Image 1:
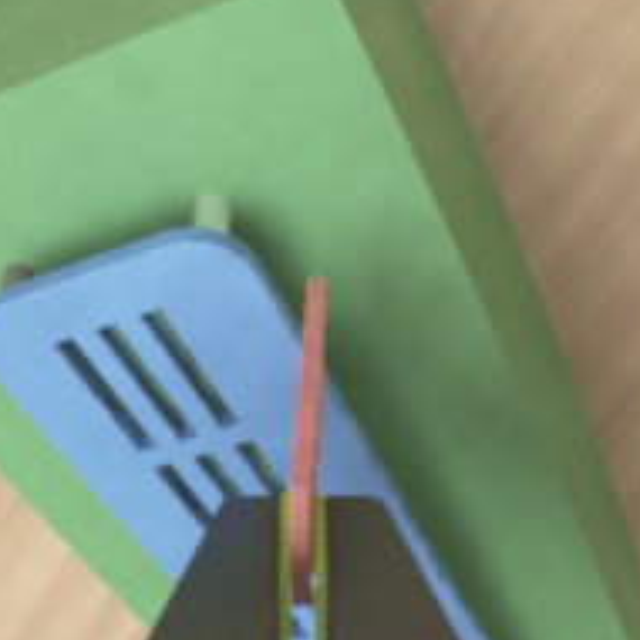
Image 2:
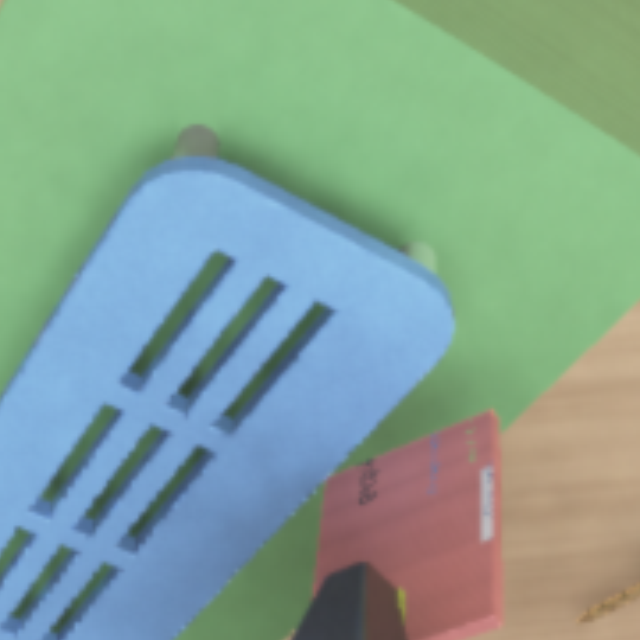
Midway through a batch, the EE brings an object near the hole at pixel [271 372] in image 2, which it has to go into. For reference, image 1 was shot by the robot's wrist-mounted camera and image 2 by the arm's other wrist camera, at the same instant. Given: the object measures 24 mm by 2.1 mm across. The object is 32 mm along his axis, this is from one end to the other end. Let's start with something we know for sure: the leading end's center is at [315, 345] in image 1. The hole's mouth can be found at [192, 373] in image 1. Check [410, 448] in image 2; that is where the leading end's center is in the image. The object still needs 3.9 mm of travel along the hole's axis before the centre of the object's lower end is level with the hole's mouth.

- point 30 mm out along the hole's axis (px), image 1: [176, 552]
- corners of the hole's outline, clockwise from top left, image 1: [140, 316], [159, 310], [240, 425], [222, 430]
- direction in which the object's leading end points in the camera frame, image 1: [0.06, -0.74, 0.67]
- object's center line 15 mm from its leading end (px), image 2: [405, 538]
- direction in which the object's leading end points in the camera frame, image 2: [0.05, -0.70, 0.71]
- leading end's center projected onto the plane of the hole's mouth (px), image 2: [410, 426]
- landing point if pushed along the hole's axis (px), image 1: [315, 324]
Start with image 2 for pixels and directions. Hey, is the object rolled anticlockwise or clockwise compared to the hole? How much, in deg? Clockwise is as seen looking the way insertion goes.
23 degrees clockwise
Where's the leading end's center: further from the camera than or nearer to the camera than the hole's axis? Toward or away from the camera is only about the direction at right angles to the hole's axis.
further
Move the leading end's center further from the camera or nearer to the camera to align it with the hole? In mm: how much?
8.5 mm nearer
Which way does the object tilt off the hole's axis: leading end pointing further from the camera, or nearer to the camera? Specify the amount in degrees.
2 degrees further
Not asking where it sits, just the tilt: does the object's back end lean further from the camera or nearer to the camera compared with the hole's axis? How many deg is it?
2 degrees nearer
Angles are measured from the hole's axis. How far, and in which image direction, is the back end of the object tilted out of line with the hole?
3° to the left
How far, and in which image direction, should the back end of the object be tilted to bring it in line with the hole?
3° to the right
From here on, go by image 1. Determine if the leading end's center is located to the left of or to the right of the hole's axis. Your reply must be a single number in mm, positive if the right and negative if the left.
16.2
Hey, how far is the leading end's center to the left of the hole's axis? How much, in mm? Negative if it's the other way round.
-16.2
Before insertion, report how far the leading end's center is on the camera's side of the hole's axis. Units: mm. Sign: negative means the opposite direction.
10.4
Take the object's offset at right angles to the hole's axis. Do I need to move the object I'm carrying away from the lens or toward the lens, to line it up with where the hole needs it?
I need to move it away from the lens.
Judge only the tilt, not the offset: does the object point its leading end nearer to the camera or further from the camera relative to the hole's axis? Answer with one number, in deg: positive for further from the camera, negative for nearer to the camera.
-2
